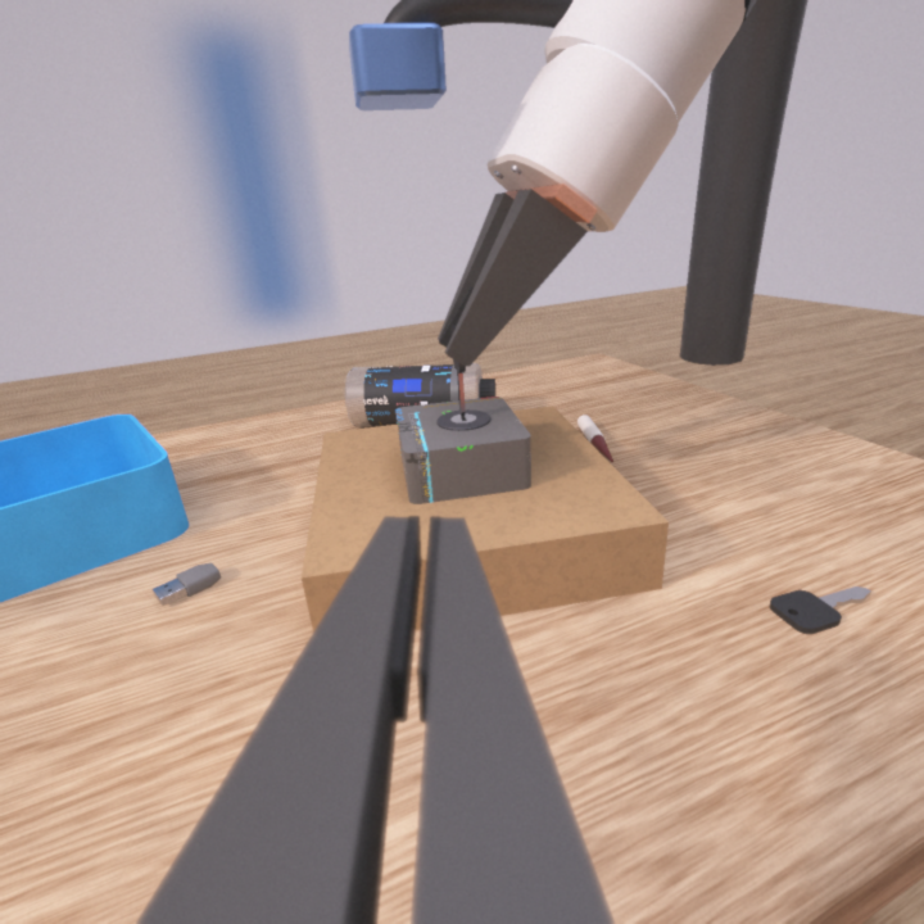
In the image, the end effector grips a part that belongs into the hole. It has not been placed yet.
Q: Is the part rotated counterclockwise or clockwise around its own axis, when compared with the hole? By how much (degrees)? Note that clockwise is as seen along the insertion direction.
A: Unclear from this view: somewhere between 11° clockwise and 31° counterclockwise. A closer look or another angle would help.

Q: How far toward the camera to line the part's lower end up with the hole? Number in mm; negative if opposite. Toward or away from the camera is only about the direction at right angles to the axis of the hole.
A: 1

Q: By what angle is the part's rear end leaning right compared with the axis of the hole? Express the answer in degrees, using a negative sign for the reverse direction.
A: 0

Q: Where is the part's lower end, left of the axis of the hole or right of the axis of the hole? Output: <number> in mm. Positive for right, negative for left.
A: 0
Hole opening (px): (463, 418)
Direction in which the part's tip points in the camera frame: [0.06, 0.91, 0.42]
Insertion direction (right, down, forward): [0.06, 0.91, 0.42]
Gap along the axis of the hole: 2 mm
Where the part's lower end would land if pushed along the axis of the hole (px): (462, 417)
